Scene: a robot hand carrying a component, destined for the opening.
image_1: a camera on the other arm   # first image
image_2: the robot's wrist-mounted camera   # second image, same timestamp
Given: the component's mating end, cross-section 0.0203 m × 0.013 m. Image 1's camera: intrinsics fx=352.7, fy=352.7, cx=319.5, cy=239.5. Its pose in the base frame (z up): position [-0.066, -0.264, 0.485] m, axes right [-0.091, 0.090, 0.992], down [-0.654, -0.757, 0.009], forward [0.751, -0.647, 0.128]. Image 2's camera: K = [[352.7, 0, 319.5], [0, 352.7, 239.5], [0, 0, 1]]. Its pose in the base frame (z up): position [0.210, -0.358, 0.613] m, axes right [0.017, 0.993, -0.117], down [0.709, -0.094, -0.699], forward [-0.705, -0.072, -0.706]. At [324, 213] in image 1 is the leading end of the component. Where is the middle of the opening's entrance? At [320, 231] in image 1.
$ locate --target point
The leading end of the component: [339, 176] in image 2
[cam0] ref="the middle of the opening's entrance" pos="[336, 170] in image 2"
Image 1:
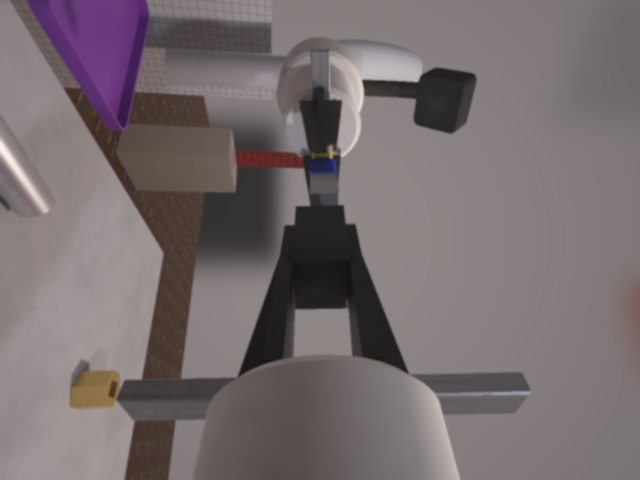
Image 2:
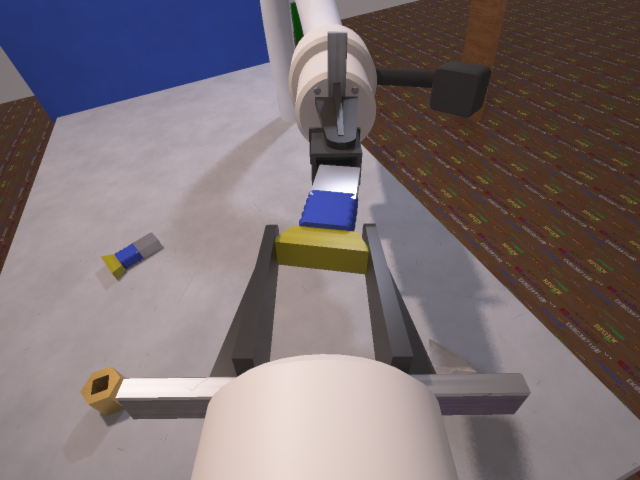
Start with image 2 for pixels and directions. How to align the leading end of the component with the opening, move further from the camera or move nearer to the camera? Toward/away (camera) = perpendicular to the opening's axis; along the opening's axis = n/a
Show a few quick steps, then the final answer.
Image 2: tip at [339, 176], opening at [336, 170]
Image 1: tip at [324, 213], opening at [320, 231]
Let g be the gap along the axis, d the offset away from image 2's camera, and s the offset to the right in image 2
s ≈ 1.4 mm
In image 2 it looks 3.6 mm out along the axis: 0.49 g + 0.87 d - 0.01 s = 3.6
In image 1 it looks 7.8 mm out along the axis: 0.63 g + 0.08 d + 0.77 s = 7.8
Solving: g = 10.9 mm, d = -2.0 mm
So: Further
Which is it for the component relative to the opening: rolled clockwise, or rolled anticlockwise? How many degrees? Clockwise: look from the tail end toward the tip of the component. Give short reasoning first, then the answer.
Across its tip, its midline runs from [321, 175] to [358, 178]
Matched to the opening, that would run from [321, 175] to [358, 178]
So it's rolled about 0°
So: 0°
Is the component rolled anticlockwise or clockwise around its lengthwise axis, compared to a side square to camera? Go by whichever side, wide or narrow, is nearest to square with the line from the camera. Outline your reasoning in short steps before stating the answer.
Across its tip, its midline runs from [321, 175] to [358, 178]
Square to the camera, that would run from [321, 172] to [358, 181]
So it's rolled about 11° anticlockwise
So: Anticlockwise
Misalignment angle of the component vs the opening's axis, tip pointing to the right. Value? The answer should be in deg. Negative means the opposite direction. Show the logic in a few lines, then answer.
Tip at [339, 176]
50 mm back along its center line: [324, 240]
If it were straight, that would be at [345, 241]
The difference has a component of 21.7 px to the left
At about 2.48 px/mm, that's 21.7 / 2.48 = 8.8 mm
Its tail end leans asin(8.8 / 50) = 10° that way, so its tip points to the right
So: 10
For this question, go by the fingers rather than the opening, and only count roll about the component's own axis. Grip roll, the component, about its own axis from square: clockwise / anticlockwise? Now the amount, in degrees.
0°
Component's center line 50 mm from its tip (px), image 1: [322, 175]
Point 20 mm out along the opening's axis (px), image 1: [319, 204]
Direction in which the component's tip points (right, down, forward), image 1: [0.01, 0.51, -0.86]
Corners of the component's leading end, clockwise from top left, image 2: [320, 164], [359, 167], [358, 188], [321, 185]
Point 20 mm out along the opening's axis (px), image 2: [338, 190]
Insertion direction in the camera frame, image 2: [-0.01, -0.65, 0.76]
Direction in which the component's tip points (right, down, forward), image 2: [0.17, -0.65, 0.74]
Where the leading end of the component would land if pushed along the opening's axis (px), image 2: [338, 166]
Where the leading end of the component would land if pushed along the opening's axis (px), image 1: [325, 228]
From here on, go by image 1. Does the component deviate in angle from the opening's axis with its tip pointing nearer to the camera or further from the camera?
Nearer
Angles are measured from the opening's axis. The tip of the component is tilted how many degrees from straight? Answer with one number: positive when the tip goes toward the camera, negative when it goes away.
+10°
